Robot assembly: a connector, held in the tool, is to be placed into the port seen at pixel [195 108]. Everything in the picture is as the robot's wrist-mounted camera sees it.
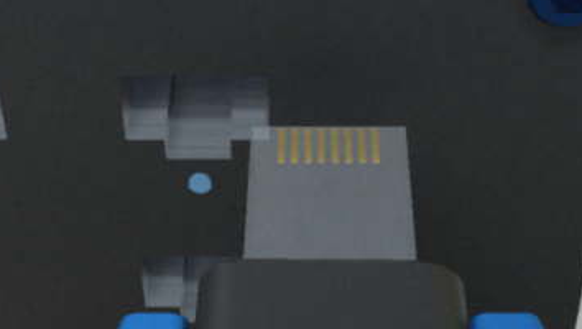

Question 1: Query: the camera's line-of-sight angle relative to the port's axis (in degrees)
43
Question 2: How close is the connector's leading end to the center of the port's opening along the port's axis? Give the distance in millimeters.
6.5 mm
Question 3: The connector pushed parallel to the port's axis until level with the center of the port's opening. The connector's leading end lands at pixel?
[326, 98]
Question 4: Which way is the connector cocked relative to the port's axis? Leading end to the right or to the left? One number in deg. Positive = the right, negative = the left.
1
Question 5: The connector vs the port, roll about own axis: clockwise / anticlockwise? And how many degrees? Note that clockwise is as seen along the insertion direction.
1° anticlockwise
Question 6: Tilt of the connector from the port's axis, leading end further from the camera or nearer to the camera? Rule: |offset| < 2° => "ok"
ok
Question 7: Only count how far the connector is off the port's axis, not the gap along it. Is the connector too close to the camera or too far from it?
Too close
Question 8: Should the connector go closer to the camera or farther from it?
Farther
